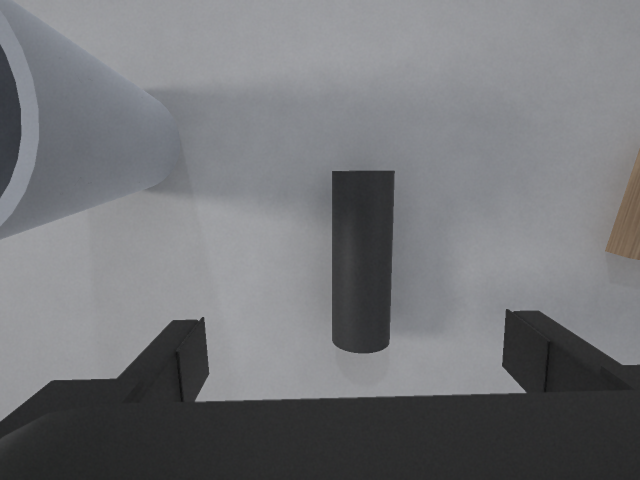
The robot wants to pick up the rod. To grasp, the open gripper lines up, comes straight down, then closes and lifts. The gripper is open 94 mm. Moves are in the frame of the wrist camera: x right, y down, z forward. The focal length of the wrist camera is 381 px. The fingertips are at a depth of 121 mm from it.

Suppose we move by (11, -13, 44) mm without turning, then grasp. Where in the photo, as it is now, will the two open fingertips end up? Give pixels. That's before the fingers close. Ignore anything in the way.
(263, 287) and (480, 281)

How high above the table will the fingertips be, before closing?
28 mm

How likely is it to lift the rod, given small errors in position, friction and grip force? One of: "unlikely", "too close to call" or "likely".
unlikely
